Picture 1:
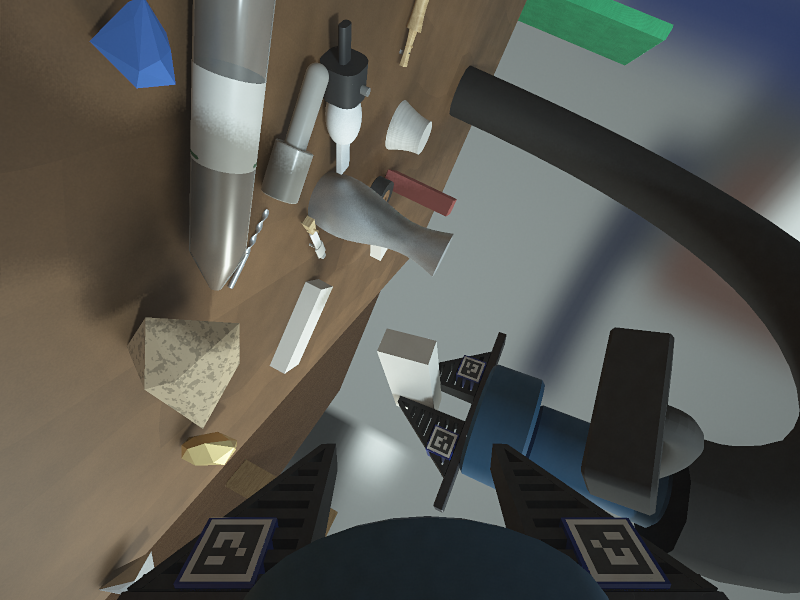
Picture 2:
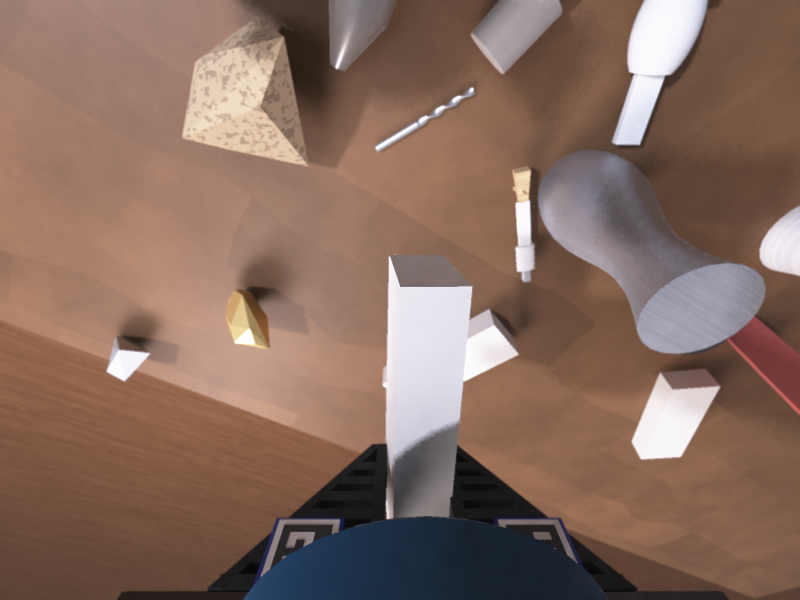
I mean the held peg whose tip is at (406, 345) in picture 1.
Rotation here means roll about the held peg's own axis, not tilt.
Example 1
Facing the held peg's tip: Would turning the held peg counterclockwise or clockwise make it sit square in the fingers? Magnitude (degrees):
clockwise, 6°
